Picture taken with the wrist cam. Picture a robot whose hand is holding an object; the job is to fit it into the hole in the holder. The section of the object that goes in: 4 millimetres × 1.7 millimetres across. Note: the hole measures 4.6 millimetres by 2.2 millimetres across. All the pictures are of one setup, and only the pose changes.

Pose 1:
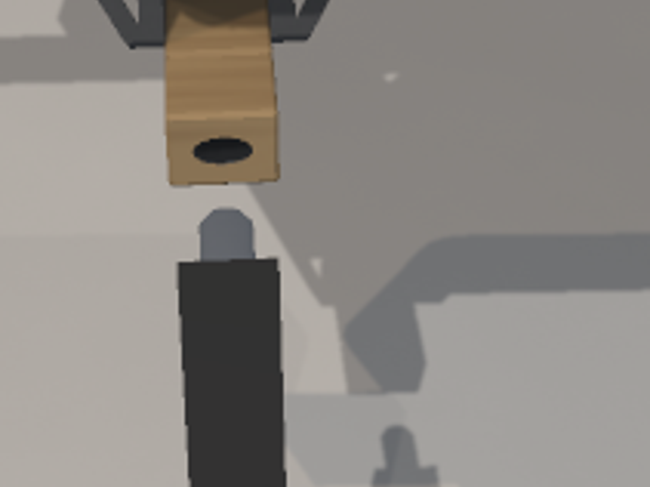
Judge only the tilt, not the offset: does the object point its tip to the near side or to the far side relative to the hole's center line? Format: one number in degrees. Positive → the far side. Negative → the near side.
0
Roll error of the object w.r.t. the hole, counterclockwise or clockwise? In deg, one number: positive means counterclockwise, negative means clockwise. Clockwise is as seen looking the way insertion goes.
0
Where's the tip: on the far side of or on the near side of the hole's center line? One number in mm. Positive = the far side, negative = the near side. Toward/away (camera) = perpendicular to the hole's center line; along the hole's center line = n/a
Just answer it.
0
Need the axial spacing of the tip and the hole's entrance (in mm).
9 mm

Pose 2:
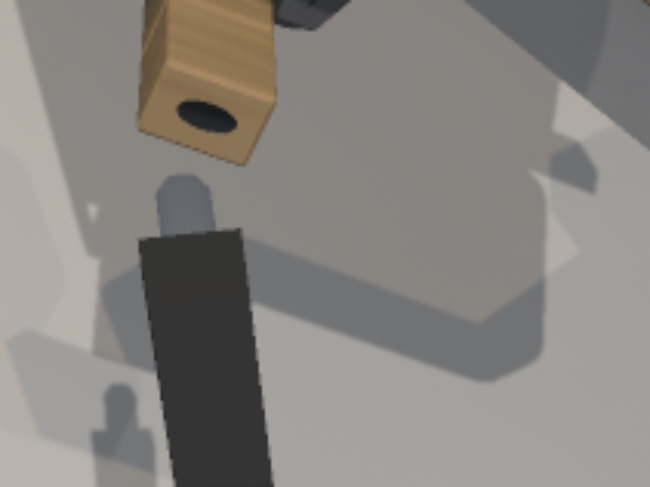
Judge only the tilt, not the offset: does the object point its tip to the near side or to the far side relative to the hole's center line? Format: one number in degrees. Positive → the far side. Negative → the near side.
-2
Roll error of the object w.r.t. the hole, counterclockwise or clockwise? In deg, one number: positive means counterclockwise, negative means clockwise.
26
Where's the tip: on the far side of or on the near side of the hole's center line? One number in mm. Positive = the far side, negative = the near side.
3
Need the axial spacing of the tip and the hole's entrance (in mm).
3 mm

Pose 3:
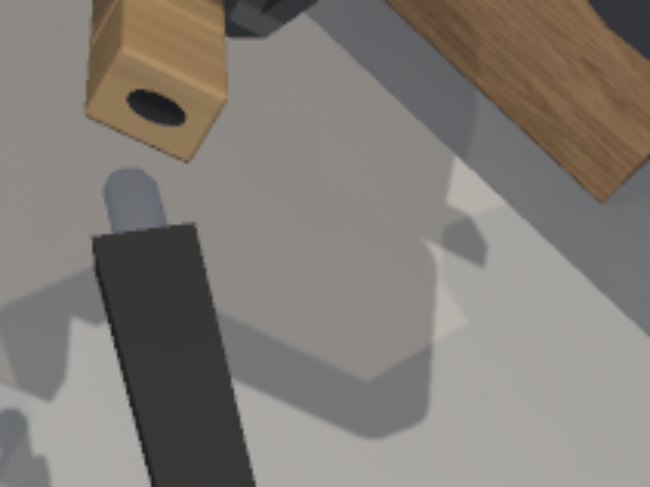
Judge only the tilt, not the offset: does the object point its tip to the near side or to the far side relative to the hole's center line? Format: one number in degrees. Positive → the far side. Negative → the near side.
-5
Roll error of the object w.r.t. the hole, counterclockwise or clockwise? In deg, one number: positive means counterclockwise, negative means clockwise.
31
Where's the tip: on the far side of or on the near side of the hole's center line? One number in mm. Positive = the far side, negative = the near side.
4
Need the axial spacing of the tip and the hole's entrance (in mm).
3 mm

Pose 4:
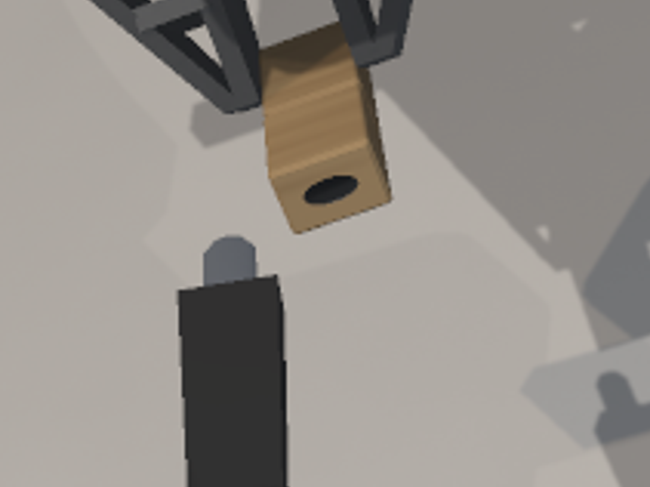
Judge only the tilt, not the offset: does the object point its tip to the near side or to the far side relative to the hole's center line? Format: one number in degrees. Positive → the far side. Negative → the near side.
3
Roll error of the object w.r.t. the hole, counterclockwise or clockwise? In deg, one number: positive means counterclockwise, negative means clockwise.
-12
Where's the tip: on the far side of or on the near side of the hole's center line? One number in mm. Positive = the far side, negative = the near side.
-4
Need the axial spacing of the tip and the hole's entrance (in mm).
14 mm

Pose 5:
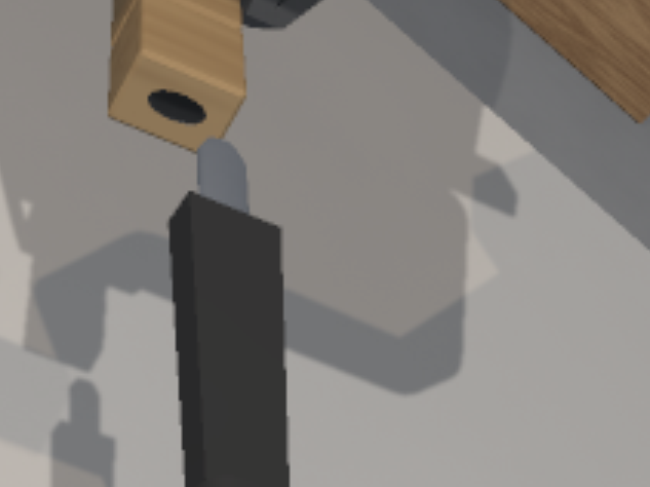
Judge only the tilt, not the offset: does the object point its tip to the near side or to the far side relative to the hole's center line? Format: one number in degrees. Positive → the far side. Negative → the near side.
-7
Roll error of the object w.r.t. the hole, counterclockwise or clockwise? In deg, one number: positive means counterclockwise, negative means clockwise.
-2
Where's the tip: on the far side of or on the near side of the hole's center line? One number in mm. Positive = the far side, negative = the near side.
0
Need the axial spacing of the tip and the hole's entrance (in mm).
6 mm

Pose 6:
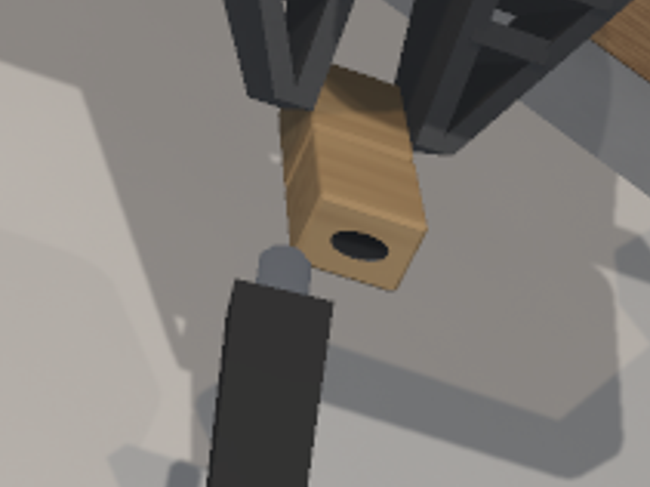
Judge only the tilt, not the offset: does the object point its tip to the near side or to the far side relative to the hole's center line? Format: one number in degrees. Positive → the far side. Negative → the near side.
5
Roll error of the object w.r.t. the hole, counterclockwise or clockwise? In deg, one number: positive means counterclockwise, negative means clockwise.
9
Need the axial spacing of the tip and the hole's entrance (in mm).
0 mm

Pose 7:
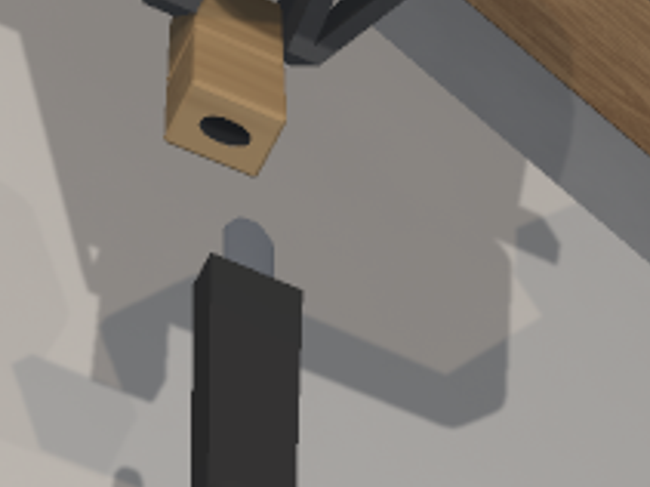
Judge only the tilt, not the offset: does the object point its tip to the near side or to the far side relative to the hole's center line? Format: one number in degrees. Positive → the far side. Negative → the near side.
1
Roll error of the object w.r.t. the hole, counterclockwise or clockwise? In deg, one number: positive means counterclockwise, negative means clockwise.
0
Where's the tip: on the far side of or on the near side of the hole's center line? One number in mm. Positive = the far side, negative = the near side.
-3
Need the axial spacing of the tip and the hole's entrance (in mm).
21 mm

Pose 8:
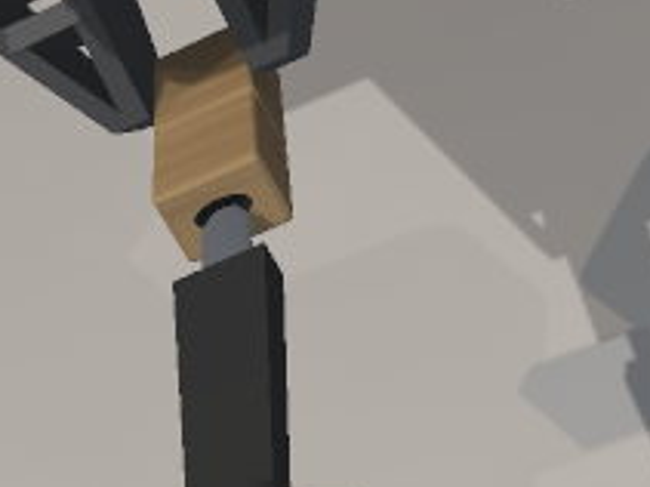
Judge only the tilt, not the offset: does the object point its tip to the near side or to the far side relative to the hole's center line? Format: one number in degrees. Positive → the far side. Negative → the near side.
0
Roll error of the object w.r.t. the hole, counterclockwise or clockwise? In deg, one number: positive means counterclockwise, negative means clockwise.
0
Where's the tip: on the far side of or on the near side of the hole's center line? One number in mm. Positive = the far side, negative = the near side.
0
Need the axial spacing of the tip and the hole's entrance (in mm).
0 mm
